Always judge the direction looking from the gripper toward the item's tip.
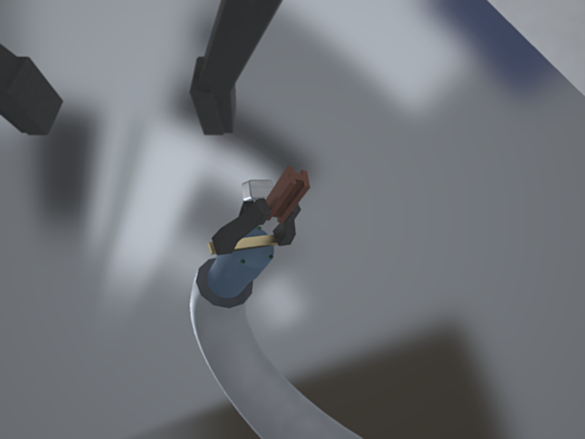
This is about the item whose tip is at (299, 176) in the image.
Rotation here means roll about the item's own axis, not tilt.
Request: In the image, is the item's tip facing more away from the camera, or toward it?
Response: toward
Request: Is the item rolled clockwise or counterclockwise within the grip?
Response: counterclockwise
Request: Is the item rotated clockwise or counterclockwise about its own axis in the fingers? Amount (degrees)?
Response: 18° counterclockwise
